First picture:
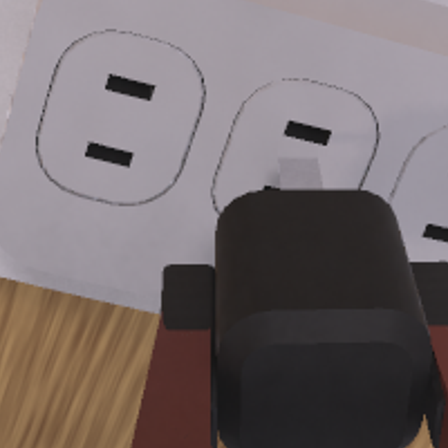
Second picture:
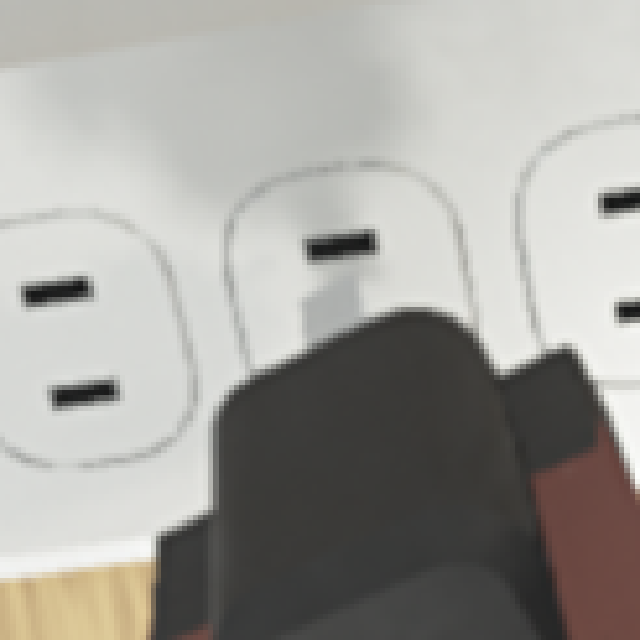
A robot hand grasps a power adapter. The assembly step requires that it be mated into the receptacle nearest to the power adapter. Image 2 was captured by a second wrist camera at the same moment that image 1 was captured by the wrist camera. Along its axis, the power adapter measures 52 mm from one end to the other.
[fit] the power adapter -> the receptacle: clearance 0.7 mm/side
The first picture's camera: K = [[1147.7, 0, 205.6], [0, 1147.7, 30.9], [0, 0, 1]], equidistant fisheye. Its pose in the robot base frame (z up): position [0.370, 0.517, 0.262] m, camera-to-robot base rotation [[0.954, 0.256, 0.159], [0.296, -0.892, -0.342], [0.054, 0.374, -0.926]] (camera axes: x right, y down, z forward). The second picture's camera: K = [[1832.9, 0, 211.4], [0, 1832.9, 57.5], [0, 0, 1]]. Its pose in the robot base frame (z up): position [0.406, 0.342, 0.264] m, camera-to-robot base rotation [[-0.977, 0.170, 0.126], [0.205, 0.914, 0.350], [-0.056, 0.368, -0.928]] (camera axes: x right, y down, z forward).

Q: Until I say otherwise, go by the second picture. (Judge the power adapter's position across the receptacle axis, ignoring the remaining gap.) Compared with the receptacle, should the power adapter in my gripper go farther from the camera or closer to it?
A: It should go farther from the camera.
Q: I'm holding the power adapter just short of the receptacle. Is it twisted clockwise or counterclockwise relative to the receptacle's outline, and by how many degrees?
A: Counterclockwise, 17 degrees.
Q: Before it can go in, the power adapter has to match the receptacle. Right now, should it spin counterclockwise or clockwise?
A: clockwise
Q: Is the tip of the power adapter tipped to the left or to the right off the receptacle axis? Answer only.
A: left
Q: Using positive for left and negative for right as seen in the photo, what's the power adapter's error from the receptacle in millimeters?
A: -0.8 mm
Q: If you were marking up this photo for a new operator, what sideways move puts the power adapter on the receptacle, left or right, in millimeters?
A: Left, 0.8 mm
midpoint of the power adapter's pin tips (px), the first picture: (295, 196)
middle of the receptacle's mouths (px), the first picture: (295, 165)
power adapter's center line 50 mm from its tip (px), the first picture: (323, 393)
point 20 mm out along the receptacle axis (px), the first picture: (311, 228)
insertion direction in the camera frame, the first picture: [-0.05, -0.37, 0.93]
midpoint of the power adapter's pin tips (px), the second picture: (360, 338)
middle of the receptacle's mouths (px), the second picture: (351, 299)
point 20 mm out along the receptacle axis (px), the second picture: (355, 403)
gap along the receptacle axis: 9.5 mm
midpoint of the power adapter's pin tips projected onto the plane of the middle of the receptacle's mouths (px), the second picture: (358, 292)
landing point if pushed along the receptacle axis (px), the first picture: (288, 168)
